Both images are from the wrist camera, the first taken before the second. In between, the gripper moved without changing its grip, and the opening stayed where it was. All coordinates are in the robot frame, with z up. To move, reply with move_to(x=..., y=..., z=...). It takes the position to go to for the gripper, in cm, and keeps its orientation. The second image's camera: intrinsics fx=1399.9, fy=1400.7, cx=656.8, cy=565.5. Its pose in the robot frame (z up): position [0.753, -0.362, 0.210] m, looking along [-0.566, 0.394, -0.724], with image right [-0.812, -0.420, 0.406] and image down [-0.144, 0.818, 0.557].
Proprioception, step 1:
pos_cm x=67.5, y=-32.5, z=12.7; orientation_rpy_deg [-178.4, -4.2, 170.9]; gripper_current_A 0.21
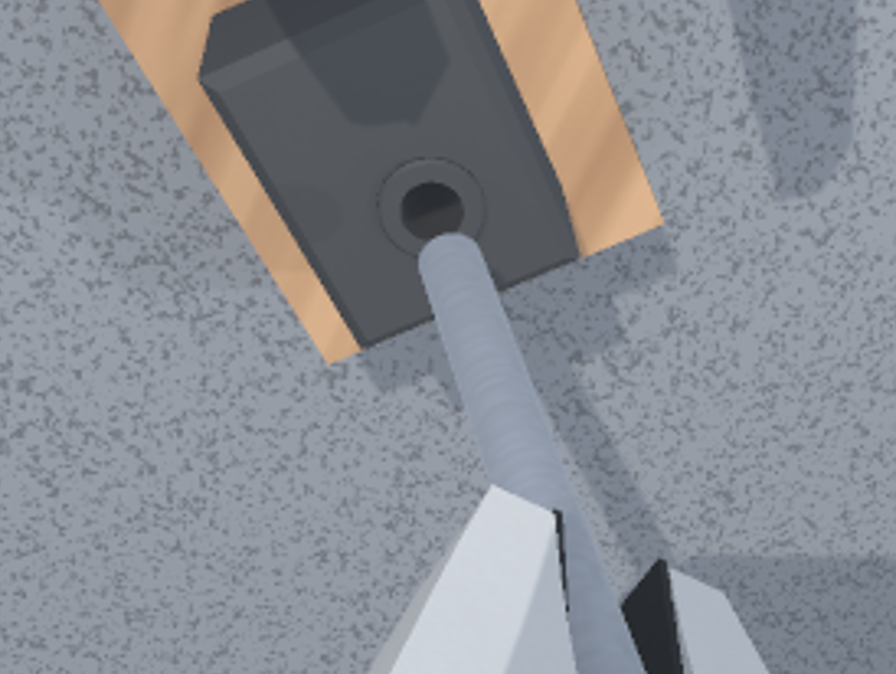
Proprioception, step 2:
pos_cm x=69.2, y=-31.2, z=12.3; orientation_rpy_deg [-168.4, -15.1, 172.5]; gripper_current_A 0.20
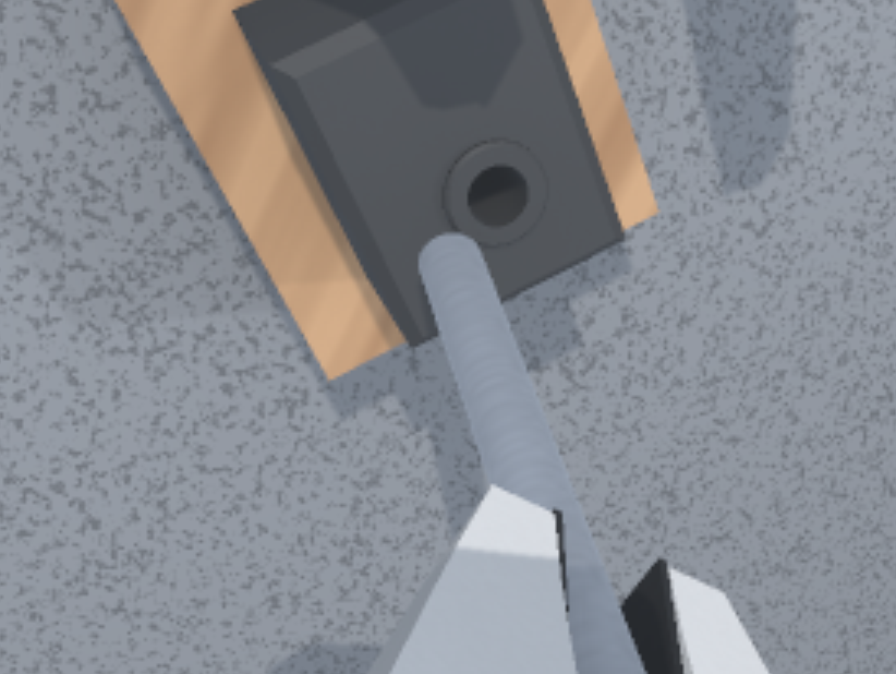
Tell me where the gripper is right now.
x=69.2, y=-31.2, z=12.3

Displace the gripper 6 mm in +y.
move_to(x=69.2, y=-30.6, z=12.3)
